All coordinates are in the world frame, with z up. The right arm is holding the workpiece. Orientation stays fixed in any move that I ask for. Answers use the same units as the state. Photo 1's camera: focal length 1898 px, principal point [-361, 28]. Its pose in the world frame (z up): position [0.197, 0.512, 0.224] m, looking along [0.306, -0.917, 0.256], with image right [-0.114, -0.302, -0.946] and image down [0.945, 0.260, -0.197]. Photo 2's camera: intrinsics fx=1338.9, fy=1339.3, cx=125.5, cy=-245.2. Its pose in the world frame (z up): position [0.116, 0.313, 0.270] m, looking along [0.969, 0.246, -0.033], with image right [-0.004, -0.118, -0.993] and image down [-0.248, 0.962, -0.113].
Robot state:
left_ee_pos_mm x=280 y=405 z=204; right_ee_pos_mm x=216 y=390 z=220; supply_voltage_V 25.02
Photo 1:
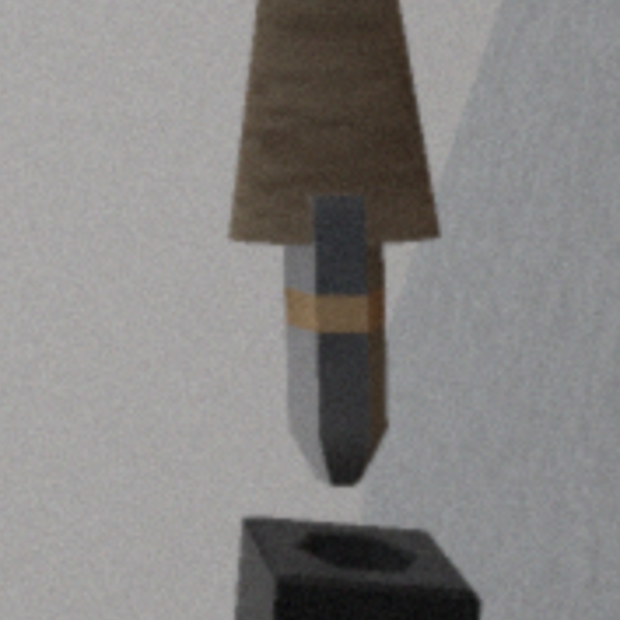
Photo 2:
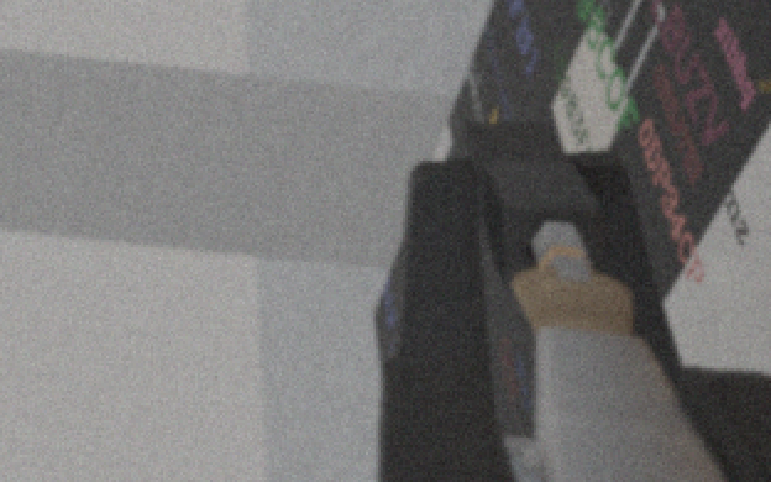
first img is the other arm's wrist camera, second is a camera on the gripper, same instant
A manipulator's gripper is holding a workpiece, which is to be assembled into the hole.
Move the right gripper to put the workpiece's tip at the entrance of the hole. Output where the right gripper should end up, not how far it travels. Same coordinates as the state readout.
x=218 y=394 z=219
